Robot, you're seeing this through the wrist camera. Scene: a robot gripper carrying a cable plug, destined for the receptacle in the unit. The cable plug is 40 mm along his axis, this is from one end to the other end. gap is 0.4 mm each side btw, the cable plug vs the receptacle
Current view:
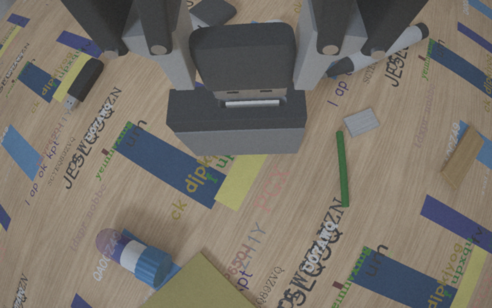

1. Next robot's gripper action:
It's lined up and straight, so guide it straight in.
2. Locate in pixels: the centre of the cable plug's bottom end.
[250, 92]
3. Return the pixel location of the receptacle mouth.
[252, 101]
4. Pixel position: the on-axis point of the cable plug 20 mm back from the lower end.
[246, 68]
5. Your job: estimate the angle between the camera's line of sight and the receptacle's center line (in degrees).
27°
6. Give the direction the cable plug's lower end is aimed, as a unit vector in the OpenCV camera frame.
[0.10, 0.27, 0.96]
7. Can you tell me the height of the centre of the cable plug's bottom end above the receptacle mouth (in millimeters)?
9.3 mm
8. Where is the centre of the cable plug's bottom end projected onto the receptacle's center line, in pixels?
[250, 92]
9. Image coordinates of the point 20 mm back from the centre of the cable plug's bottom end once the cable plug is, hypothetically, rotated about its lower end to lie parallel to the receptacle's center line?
[246, 68]
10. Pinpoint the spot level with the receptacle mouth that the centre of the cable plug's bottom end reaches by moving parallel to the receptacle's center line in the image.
[251, 102]
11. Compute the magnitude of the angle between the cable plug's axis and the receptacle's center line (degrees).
0°
